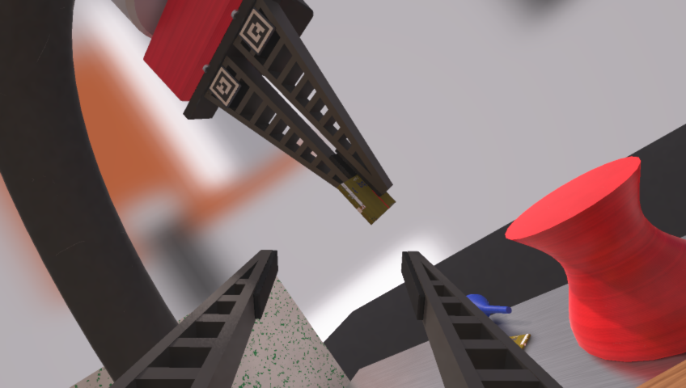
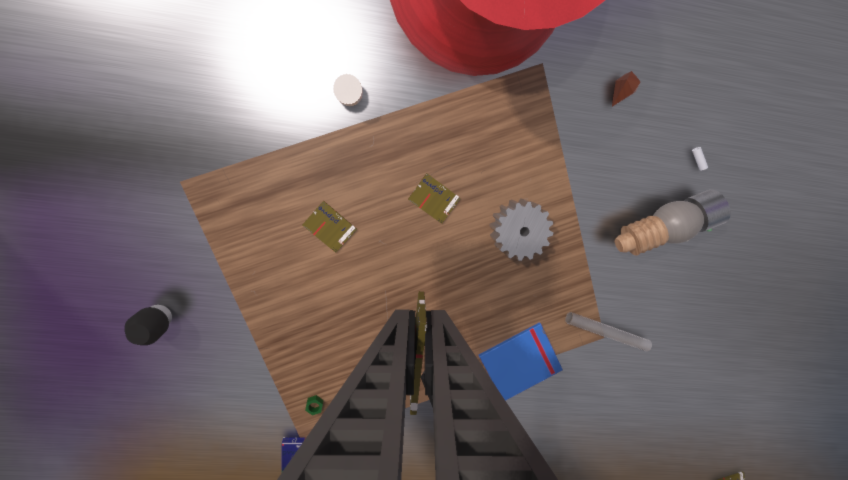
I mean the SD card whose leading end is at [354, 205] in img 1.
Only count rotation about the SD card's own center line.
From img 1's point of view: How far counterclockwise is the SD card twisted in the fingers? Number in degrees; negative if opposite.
-1
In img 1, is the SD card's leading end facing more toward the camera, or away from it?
Toward
